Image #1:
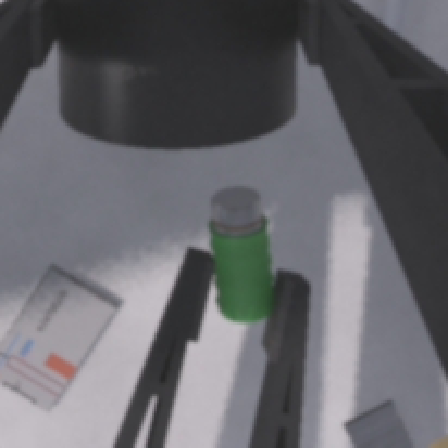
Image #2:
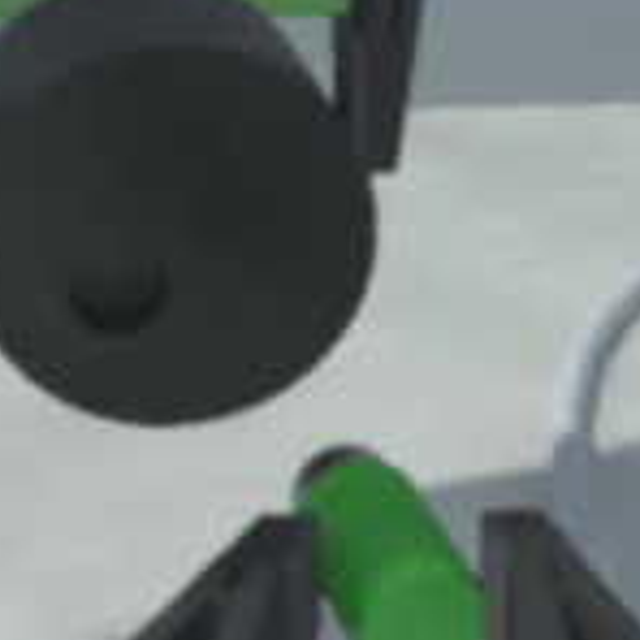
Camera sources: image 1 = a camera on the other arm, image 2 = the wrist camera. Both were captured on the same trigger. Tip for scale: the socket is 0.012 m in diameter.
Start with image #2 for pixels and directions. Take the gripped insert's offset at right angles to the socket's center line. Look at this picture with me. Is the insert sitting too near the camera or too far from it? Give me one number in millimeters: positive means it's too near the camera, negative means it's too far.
-17 mm
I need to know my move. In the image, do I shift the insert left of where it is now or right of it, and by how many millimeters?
Left of it, 17 mm
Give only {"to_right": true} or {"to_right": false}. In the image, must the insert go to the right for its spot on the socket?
{"to_right": false}
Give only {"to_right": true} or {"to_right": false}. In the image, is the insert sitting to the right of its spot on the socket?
{"to_right": true}
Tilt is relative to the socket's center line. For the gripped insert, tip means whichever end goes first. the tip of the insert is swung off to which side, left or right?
left
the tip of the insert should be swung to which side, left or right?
right
